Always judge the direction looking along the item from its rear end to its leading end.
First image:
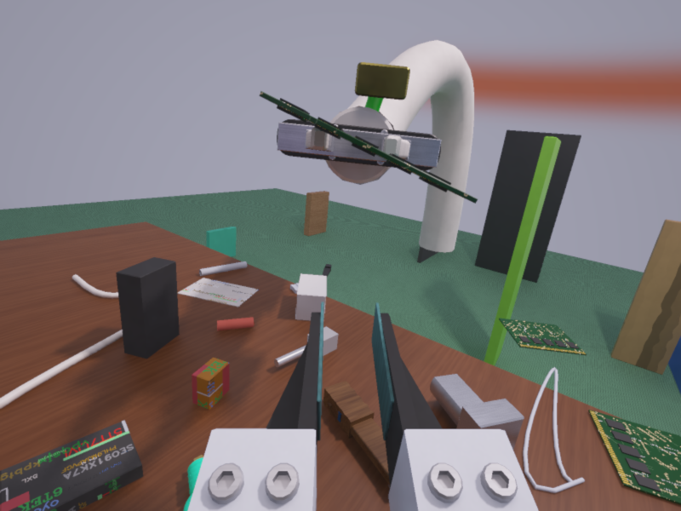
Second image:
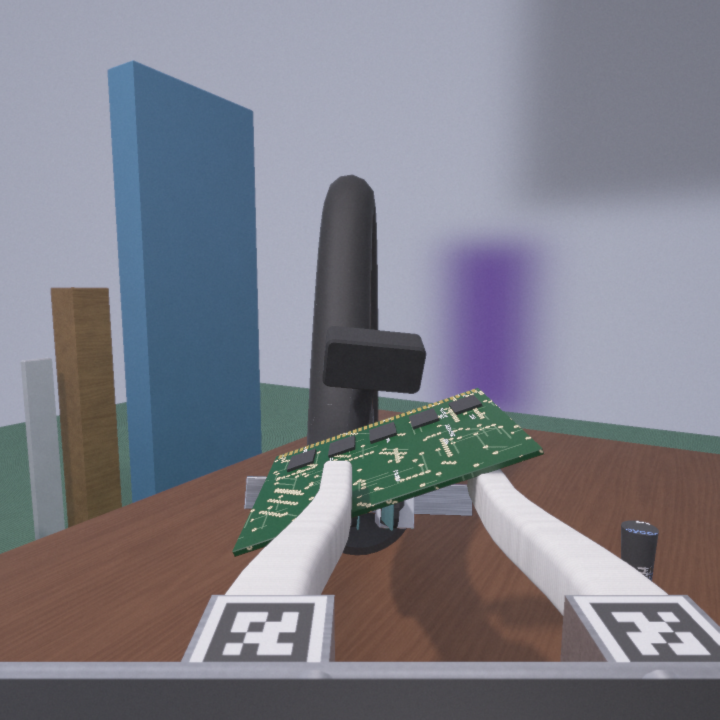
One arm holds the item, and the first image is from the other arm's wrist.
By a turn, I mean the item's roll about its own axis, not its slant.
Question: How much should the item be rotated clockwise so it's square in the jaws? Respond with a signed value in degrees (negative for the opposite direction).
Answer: 19

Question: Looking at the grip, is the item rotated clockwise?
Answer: no
